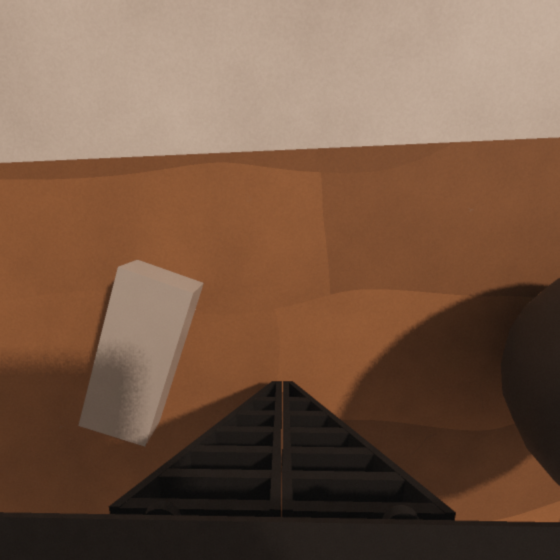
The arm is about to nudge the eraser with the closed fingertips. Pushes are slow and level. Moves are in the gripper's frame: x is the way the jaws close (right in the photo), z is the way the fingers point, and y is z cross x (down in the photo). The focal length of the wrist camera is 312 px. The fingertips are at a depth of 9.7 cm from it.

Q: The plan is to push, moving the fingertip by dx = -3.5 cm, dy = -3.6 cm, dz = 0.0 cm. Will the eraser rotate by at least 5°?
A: Yes

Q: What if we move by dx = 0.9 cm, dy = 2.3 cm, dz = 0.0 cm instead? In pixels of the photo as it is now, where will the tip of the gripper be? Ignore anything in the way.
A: (310, 462)
